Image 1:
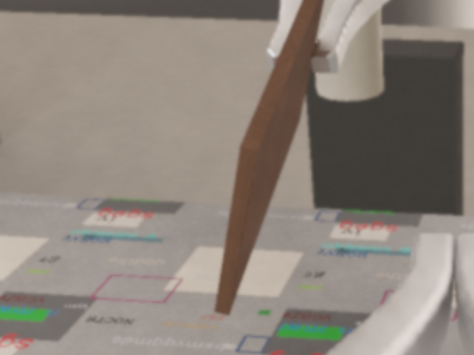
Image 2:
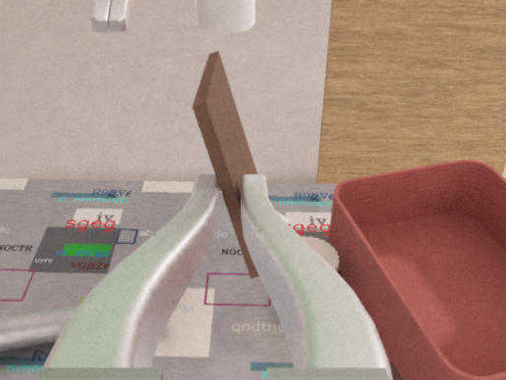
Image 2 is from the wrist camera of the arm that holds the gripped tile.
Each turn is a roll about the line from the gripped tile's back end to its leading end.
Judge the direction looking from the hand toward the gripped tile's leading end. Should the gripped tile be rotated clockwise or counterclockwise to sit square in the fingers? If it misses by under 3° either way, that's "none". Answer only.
Clockwise
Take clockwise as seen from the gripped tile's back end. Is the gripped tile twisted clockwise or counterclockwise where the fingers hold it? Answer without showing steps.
Counterclockwise
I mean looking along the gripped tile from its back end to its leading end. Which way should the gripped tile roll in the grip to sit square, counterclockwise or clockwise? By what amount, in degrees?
Clockwise, 17°
